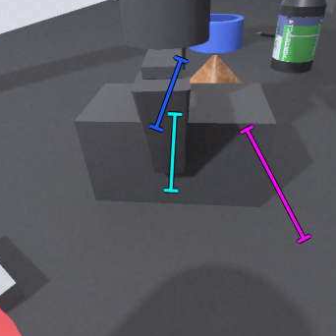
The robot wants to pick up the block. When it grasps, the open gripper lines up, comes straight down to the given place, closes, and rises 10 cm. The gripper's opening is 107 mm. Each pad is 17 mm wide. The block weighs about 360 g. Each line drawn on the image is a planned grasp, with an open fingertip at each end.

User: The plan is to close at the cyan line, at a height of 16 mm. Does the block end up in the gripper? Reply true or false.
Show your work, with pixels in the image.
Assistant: Open fingertips: (170, 190) and (174, 114)
Way in: clear.
The fingers overlap it by 45 mm from their tips.
Width at the pads: 60 mm
Once gripped, the pads press on it head-on.
Weight: about 360 g
Center of mass: (178, 141), 5 mm horizontally from the middle of where it's gripped
The pads can hold that.
Answer: true
